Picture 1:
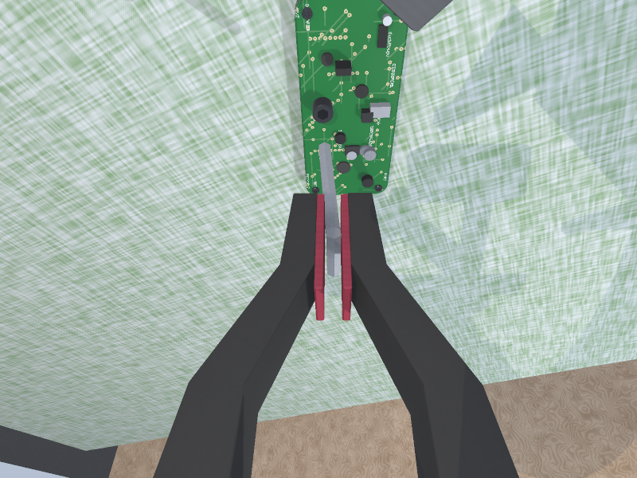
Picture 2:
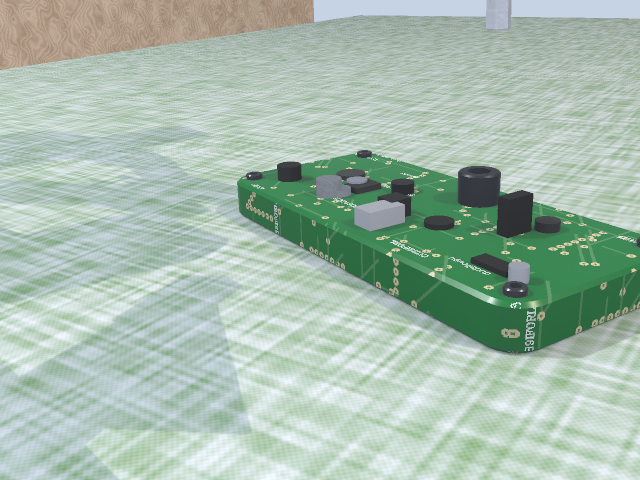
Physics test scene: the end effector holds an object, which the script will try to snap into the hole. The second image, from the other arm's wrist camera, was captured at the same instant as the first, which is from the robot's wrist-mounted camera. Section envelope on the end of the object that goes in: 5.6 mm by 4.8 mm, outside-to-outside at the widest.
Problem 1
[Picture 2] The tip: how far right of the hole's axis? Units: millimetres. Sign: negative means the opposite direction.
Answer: 3
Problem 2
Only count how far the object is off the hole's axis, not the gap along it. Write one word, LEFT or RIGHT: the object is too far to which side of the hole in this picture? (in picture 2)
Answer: RIGHT
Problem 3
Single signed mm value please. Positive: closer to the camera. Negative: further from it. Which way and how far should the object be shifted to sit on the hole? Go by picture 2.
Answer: -3
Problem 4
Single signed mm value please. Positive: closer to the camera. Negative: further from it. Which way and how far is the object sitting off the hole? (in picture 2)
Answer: 3
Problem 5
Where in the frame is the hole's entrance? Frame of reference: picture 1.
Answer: (322, 114)
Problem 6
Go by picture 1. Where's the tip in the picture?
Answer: (324, 147)
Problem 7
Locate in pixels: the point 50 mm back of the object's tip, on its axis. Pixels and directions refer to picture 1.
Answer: (333, 233)
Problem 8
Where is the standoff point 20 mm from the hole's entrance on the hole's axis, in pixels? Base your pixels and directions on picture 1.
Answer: (323, 138)
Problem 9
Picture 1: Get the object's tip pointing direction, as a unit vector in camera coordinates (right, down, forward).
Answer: [-0.05, -0.74, 0.67]
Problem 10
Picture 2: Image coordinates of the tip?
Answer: (498, 29)
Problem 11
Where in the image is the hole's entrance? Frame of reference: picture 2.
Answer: (479, 170)
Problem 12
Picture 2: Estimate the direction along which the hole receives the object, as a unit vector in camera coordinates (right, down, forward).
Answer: [0.04, 0.94, 0.35]
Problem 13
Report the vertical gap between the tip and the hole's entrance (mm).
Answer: 33 mm
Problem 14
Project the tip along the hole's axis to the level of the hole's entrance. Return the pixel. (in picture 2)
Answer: (492, 174)
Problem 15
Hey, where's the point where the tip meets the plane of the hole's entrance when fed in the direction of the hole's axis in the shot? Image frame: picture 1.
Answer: (322, 106)
